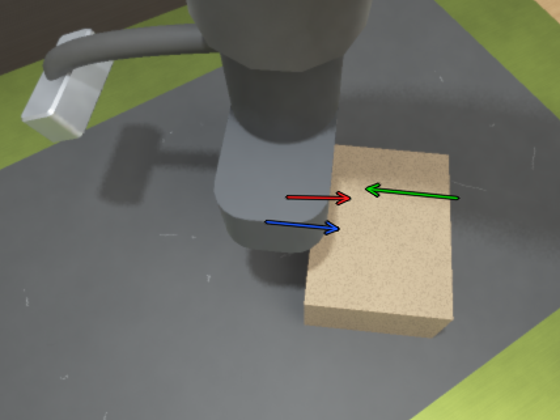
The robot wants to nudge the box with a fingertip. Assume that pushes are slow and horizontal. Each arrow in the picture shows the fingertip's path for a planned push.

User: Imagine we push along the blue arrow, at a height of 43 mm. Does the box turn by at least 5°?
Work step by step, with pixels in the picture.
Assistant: The push goes from (266, 221) to (336, 228).
In the picture, it goes mostly right.
The center of mass is at (376, 240). Projected to the push's height, it's at (378, 232).
The push's line passes through the center of mass.
Pushing right, through the center of mass, slides it with almost no turn.
Answer: No.
